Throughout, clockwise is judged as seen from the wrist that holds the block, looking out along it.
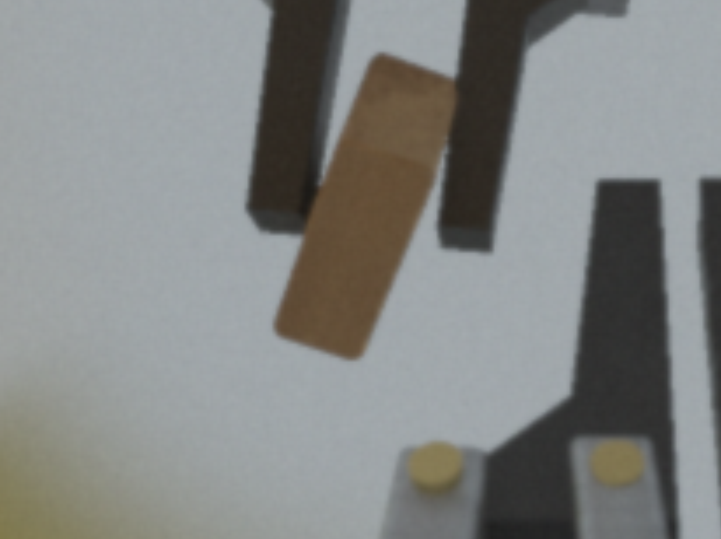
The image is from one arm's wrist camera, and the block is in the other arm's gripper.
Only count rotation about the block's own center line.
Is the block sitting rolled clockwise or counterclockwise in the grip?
counterclockwise
